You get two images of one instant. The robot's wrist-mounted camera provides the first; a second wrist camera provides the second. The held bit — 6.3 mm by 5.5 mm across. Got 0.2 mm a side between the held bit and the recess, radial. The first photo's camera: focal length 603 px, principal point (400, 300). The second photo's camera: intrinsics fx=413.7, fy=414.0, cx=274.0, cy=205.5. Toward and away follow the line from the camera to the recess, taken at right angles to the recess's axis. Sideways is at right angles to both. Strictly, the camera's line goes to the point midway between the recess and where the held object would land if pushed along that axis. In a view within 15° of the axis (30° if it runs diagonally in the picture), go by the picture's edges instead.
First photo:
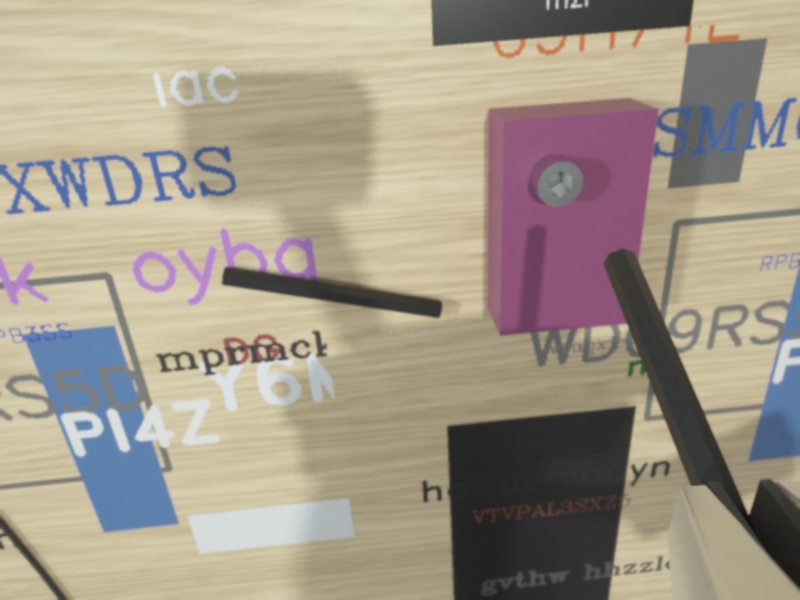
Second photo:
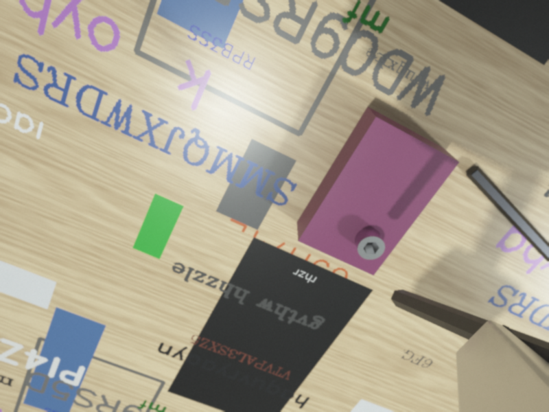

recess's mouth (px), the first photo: (560, 184)
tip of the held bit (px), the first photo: (618, 256)
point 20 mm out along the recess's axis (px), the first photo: (588, 209)
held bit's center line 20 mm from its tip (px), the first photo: (653, 342)
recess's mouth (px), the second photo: (371, 248)
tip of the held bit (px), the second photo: (398, 297)
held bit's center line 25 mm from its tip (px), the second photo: (440, 314)
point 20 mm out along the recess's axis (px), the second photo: (381, 275)
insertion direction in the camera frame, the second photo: [0.02, -0.44, 0.90]
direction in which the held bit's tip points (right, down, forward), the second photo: [-0.18, 0.02, 0.98]
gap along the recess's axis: 38 mm
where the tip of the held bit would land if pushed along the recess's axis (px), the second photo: (376, 241)
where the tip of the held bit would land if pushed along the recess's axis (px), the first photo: (559, 199)

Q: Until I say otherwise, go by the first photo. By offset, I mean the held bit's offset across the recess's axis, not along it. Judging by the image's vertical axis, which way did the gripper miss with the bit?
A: Down

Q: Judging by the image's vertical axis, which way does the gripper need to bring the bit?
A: Up

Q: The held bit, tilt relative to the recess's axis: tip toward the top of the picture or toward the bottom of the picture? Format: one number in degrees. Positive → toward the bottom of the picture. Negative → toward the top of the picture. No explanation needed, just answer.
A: -29

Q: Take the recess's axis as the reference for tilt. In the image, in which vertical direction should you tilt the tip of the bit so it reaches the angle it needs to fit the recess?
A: Down

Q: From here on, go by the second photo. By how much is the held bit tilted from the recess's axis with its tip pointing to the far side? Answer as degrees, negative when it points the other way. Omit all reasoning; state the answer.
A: 21

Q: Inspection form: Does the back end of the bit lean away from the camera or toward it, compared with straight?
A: The back end leans 21° toward the camera.
